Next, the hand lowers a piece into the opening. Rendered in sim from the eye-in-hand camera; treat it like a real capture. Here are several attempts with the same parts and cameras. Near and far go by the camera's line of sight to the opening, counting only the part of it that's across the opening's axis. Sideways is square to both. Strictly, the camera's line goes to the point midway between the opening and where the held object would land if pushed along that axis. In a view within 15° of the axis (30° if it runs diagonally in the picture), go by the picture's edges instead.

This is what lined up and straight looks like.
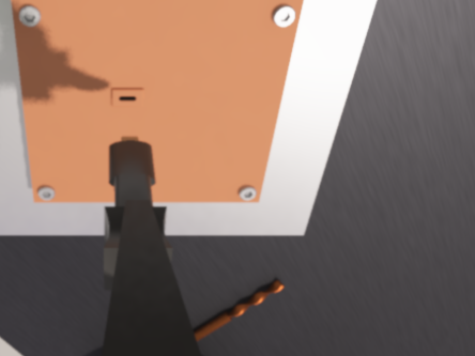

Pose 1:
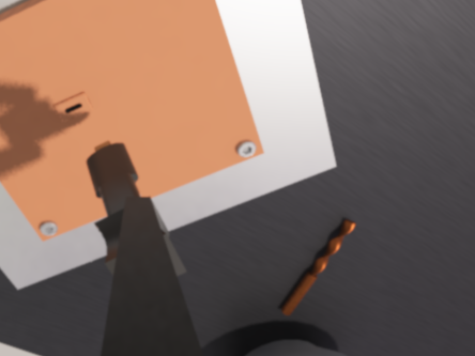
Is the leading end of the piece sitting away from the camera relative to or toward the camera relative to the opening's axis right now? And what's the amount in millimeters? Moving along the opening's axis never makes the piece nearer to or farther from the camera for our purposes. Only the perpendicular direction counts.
Away, 5 mm

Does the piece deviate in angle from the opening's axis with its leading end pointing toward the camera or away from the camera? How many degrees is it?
0°
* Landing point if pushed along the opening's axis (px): [98, 119]
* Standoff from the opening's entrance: 16 mm

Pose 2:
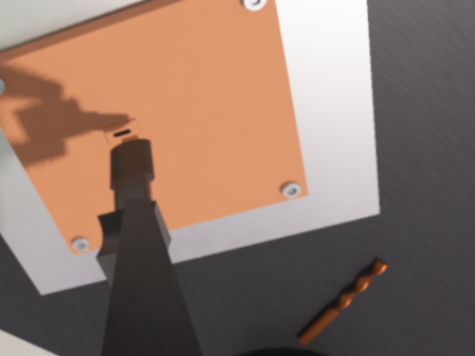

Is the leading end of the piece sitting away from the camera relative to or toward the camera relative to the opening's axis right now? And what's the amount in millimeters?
Toward, 3 mm

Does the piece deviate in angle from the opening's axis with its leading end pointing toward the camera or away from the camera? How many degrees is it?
0°
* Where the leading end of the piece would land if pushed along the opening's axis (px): [129, 124]
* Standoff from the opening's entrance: 7 mm

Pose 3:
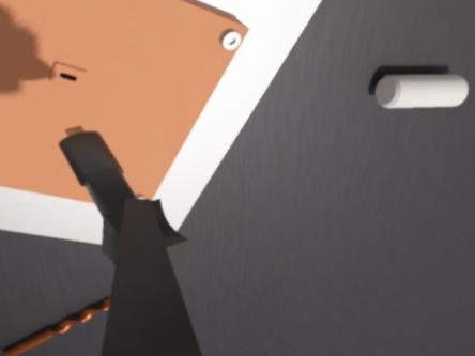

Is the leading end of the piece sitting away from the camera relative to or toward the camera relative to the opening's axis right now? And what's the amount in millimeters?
Away, 5 mm

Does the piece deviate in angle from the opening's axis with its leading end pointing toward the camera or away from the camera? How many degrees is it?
Toward, 9°
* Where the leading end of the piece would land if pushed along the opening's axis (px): [59, 94]
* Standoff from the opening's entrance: 21 mm

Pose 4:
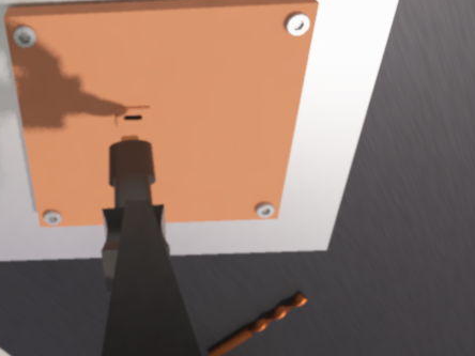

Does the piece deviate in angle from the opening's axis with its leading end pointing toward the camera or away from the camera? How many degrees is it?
0°
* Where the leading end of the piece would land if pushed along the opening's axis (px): [128, 117]
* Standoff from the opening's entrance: 11 mm

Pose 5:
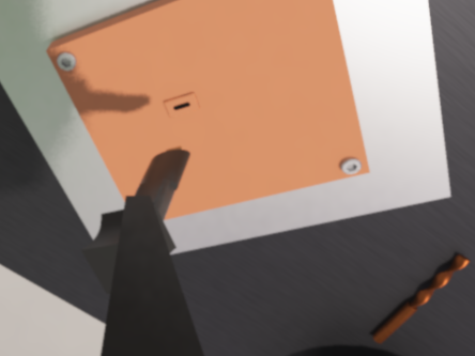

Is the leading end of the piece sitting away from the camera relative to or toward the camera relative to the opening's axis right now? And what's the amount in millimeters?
0 mm

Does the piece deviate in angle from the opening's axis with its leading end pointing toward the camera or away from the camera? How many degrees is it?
Away, 1°
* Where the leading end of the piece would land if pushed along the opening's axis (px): [178, 107]
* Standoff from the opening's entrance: 26 mm

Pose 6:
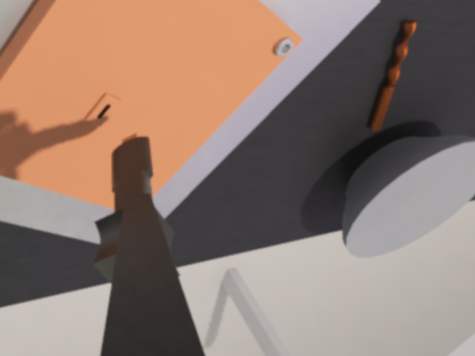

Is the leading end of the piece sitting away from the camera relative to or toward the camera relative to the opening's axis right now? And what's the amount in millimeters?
Away, 4 mm

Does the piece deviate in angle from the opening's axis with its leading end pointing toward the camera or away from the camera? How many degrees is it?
Away, 16°
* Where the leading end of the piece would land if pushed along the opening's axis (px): [117, 115]
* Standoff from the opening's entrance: 11 mm

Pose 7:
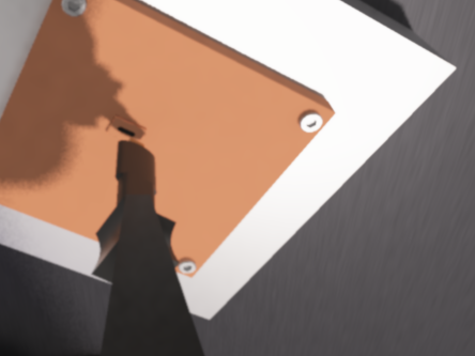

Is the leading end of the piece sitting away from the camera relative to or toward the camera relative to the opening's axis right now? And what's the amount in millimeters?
Away, 2 mm

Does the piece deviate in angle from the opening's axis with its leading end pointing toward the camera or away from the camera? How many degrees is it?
Away, 1°
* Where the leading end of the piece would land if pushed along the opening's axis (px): [136, 136]
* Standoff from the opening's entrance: 3 mm
